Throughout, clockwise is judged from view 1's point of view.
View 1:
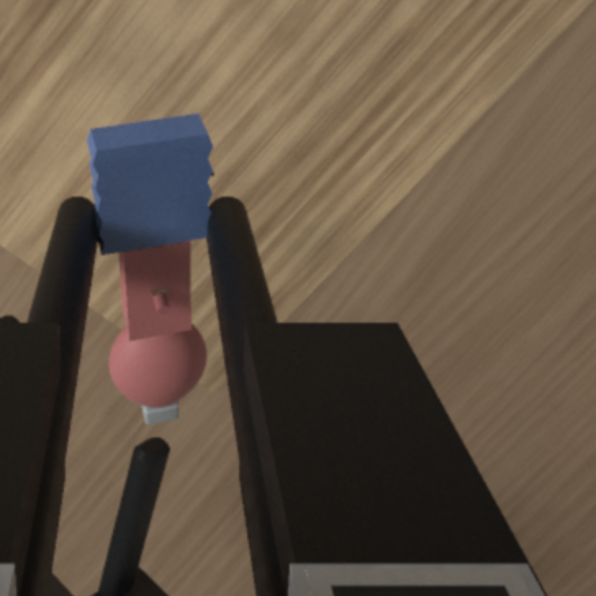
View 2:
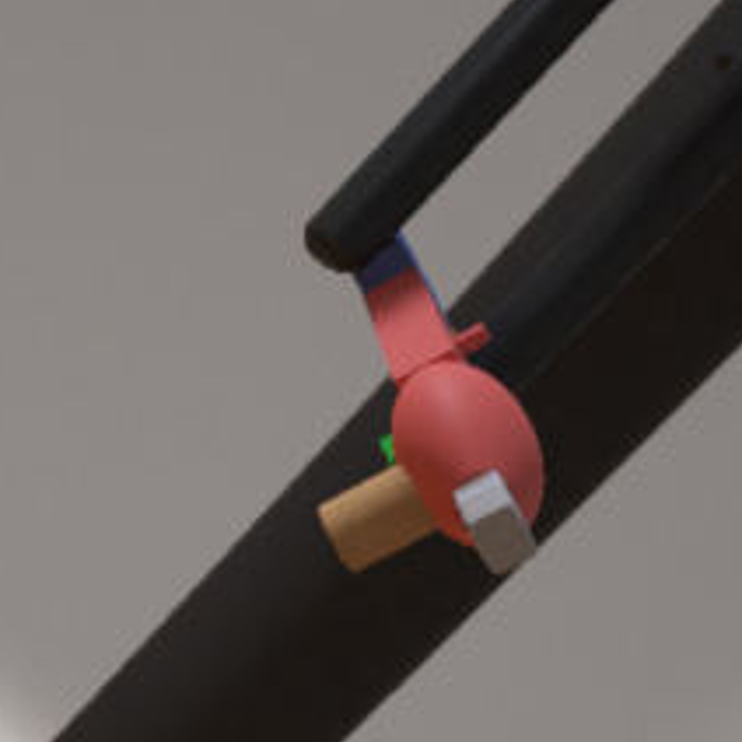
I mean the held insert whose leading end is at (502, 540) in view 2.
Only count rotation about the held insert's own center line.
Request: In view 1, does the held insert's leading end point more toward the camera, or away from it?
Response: away

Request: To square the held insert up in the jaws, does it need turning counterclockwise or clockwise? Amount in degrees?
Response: clockwise, 12.0°

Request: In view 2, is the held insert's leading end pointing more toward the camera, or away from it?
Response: toward

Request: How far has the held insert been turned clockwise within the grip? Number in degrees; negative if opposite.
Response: -12.0
